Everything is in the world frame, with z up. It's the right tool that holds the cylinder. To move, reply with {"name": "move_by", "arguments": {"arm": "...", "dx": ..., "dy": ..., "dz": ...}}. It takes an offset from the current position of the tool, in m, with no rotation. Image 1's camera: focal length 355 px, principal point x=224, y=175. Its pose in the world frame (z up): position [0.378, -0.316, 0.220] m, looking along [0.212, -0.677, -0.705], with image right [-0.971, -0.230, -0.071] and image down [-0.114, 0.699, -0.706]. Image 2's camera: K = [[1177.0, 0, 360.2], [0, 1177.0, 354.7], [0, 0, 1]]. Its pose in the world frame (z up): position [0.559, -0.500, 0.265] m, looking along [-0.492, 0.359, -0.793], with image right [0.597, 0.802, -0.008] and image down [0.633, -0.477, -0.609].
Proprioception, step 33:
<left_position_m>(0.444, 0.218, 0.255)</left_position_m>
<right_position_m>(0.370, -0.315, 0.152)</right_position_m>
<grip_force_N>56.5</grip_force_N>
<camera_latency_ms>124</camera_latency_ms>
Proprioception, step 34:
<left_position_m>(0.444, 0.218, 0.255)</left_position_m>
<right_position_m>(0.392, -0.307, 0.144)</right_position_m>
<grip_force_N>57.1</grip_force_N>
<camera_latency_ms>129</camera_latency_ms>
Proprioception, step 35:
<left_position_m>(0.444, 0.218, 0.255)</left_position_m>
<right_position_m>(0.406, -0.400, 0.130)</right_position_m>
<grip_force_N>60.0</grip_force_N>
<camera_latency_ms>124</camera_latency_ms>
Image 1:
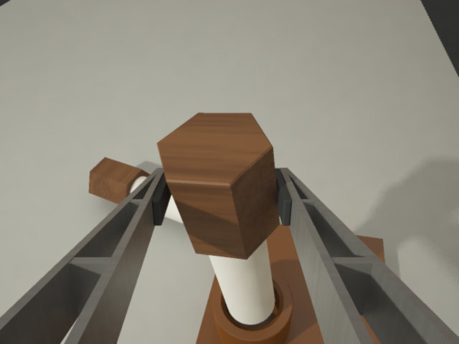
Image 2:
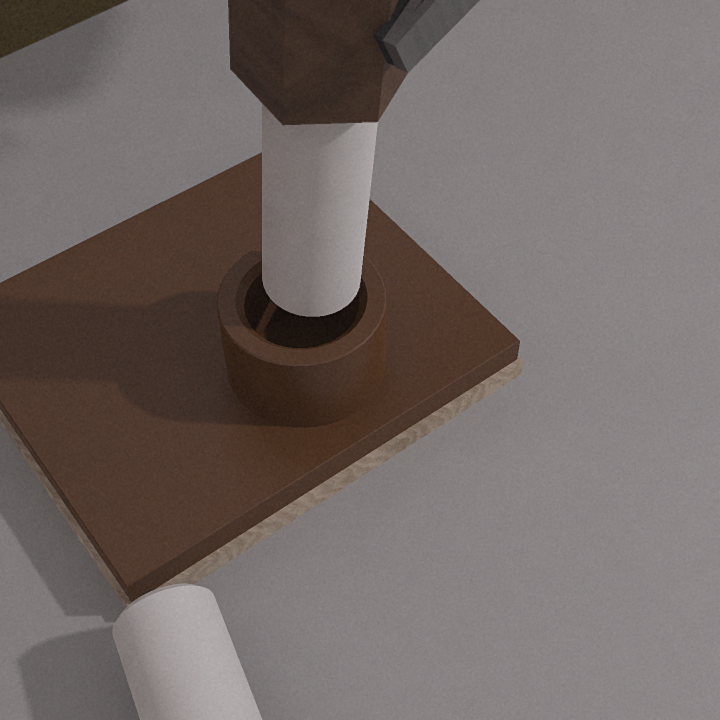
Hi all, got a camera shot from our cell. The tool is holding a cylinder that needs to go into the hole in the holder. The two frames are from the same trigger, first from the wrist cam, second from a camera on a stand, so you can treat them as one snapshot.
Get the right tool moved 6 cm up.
{"name": "move_by", "arguments": {"arm": "right", "dx": 0.000, "dy": 0.000, "dz": 0.060}}
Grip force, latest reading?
60.0 N
